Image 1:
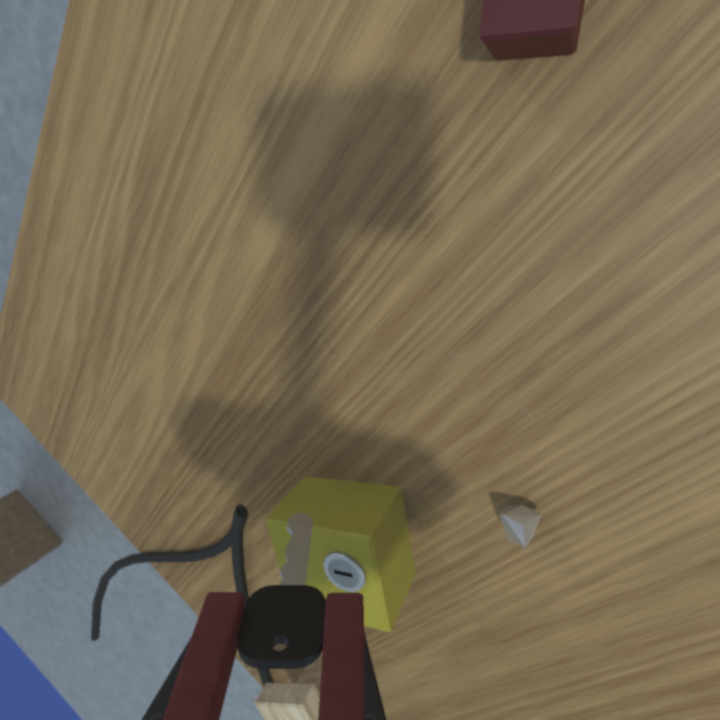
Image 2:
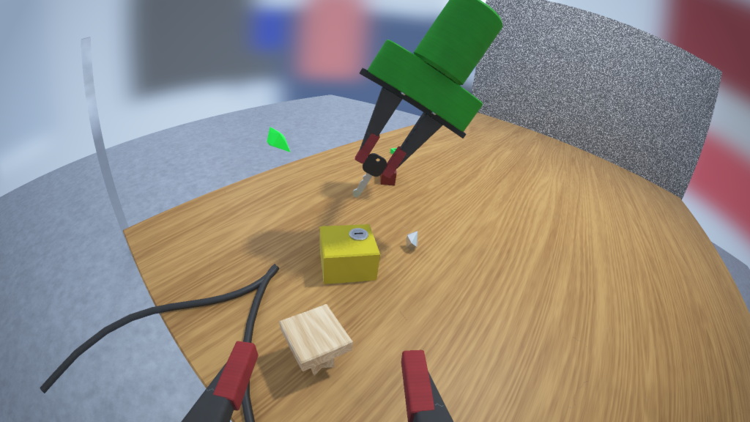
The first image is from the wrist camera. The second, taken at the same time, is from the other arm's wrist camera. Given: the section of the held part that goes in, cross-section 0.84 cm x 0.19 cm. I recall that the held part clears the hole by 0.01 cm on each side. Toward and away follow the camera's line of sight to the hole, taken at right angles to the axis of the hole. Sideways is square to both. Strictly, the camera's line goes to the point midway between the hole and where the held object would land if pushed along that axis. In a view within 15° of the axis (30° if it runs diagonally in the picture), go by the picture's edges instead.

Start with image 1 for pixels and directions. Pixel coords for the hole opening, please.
[343, 573]
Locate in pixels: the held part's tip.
[301, 515]
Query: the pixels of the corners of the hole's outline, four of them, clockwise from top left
[333, 569], [352, 573], [353, 577], [334, 573]
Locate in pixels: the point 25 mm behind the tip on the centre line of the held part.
[292, 572]
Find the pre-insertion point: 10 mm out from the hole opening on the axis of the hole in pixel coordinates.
[331, 592]
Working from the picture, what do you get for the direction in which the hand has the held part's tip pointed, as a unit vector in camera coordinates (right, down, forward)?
[-0.01, -0.35, 0.94]
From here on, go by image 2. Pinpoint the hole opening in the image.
[358, 233]
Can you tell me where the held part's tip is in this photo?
[354, 196]
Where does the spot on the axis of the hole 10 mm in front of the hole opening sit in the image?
[359, 225]
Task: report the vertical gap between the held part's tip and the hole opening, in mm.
18.2
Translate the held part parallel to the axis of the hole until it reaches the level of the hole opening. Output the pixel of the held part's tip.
[353, 210]
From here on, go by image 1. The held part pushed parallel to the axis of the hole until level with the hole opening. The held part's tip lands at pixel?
[326, 485]
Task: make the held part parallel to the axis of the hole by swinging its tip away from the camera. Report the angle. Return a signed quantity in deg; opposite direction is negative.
-13
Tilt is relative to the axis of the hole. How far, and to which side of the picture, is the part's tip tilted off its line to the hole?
22° to the left
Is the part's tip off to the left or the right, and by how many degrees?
The left, 22°
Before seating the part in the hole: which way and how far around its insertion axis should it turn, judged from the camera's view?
counterclockwise 12°
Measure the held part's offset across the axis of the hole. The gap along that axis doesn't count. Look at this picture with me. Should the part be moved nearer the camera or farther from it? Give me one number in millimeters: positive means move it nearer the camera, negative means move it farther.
-33.6 mm
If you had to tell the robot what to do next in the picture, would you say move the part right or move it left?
I'd say move it right.
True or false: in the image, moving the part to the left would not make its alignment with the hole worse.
False
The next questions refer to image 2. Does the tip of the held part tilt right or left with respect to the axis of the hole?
left
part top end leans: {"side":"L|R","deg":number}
{"side":"R","deg":25}
